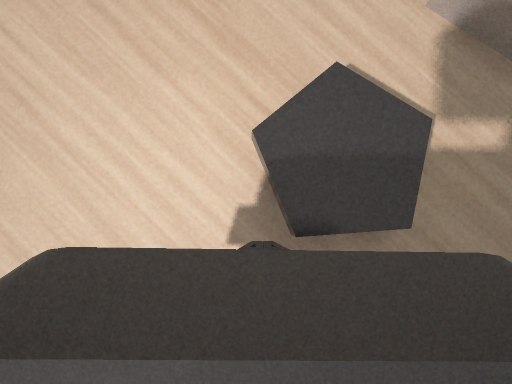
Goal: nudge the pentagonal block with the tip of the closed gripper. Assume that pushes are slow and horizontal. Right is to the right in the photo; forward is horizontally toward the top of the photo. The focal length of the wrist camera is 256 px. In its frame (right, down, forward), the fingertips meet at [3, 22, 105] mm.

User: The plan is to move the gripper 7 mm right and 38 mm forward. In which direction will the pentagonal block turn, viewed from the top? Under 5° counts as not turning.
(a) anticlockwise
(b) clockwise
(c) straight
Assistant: b

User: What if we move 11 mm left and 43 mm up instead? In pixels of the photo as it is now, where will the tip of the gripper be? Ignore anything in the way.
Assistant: [224, 267]

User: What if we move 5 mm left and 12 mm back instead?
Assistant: [249, 276]
